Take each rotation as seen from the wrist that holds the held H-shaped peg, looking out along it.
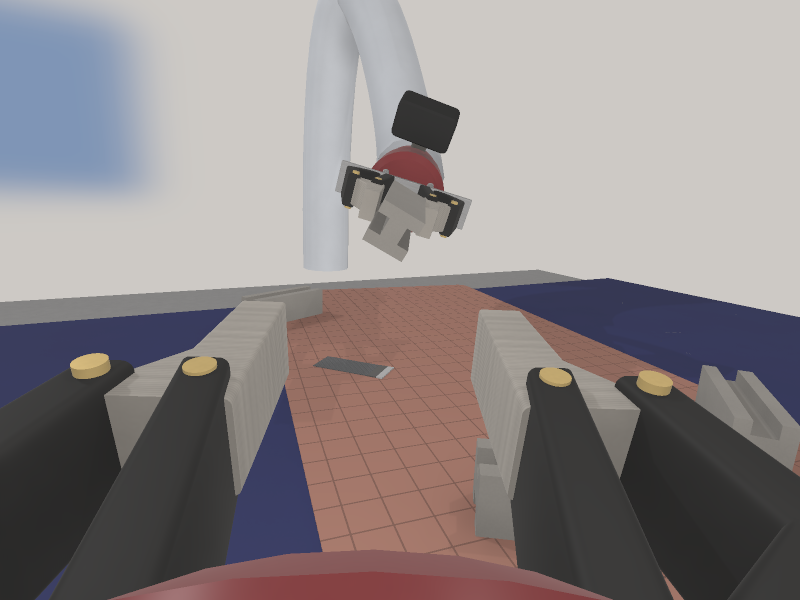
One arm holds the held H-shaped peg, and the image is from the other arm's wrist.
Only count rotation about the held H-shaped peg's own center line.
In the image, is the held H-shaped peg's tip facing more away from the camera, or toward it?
toward
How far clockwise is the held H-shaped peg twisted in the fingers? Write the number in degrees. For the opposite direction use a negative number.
-14
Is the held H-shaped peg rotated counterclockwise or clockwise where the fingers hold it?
counterclockwise
